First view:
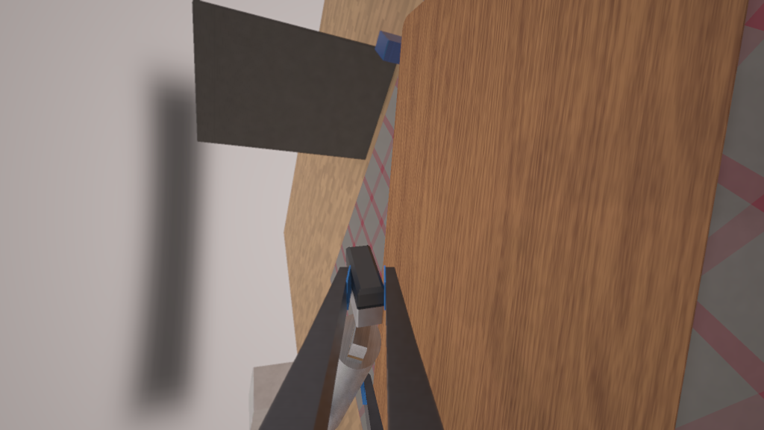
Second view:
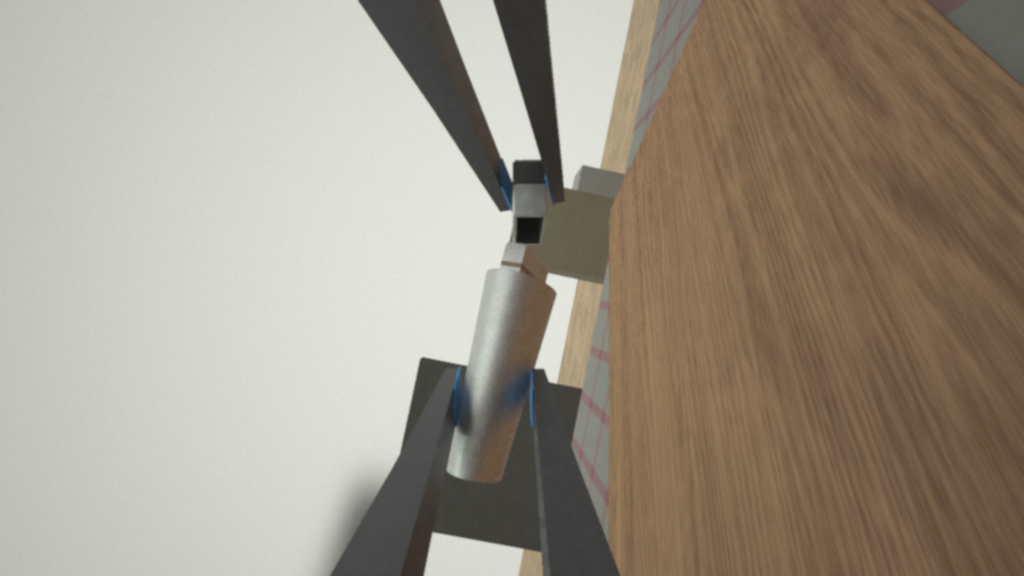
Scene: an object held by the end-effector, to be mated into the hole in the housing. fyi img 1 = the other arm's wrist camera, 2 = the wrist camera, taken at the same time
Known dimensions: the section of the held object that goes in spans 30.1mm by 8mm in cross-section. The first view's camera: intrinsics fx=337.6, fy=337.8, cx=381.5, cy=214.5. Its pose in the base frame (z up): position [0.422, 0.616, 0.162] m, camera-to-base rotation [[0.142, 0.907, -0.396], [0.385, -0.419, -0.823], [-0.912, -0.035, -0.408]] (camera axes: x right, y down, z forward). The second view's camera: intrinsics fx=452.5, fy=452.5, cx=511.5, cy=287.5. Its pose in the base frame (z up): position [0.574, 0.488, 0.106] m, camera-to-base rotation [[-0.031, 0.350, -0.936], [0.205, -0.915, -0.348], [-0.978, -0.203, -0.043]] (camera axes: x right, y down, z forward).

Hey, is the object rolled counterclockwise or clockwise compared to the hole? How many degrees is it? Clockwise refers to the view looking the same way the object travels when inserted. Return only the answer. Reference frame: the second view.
20° counterclockwise
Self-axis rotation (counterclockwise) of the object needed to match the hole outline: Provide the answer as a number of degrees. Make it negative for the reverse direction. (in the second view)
-20
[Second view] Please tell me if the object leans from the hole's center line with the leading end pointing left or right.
right
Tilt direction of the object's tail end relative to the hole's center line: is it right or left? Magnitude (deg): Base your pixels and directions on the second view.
14° left
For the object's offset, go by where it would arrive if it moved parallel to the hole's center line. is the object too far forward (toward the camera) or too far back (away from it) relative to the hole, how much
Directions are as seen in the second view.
too far forward, 5.8 mm
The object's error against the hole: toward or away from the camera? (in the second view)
Toward
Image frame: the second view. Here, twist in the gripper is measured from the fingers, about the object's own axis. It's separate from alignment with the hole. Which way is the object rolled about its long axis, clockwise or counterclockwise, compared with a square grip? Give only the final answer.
counterclockwise
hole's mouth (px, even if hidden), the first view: (362, 299)
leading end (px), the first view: (363, 324)
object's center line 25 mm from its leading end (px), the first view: (352, 354)
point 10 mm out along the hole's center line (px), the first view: (362, 313)
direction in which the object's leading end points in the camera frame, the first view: [0.30, -0.84, -0.46]
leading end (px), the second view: (529, 256)
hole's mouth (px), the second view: (528, 231)
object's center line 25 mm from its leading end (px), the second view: (513, 317)
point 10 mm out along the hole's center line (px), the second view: (529, 254)
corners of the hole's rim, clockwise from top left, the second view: (516, 216), (543, 216), (539, 244), (516, 244)
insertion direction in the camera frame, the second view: [0.00, -0.97, 0.23]
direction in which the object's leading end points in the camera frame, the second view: [0.24, -0.95, 0.21]
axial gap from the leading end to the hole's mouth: 12.6 mm
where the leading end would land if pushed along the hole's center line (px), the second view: (528, 226)
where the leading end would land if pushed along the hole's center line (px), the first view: (364, 308)
